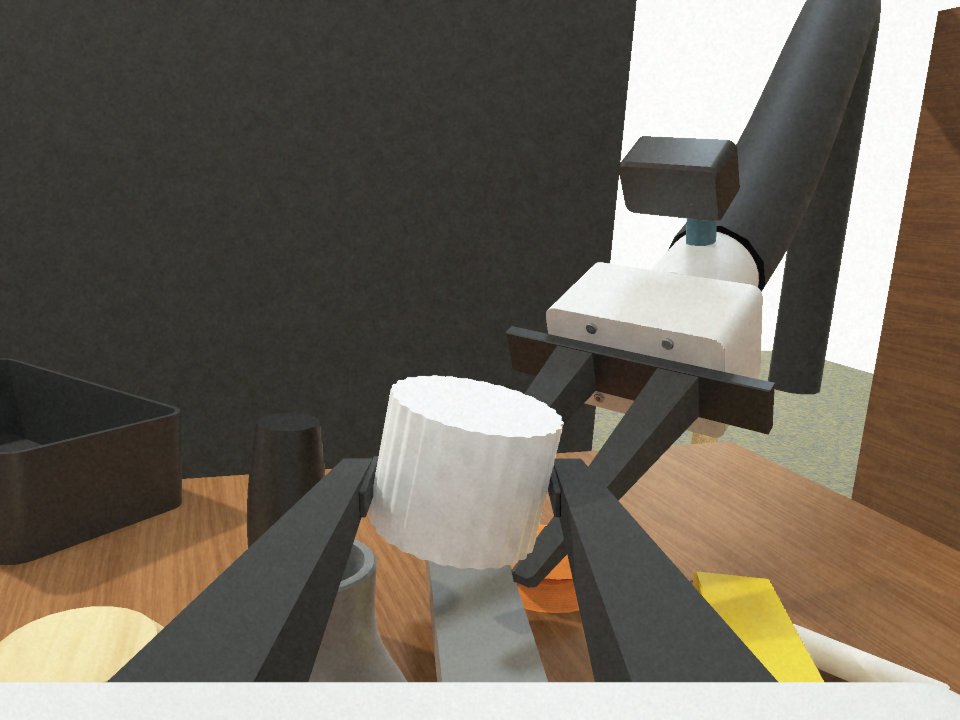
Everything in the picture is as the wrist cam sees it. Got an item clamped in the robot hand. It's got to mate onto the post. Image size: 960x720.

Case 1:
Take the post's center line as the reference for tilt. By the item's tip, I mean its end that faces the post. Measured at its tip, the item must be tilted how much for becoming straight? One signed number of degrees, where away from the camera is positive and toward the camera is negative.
-2°
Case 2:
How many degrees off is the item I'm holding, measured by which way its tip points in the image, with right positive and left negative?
-7°
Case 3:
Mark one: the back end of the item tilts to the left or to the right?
right
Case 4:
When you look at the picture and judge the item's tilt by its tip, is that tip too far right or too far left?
The tip is too far left.
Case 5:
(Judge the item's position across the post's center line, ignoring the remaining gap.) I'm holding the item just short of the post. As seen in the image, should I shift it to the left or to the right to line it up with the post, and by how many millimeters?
To the left, 30.5 mm
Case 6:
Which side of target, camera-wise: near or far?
Near.
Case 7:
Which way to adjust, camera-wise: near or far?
Far.
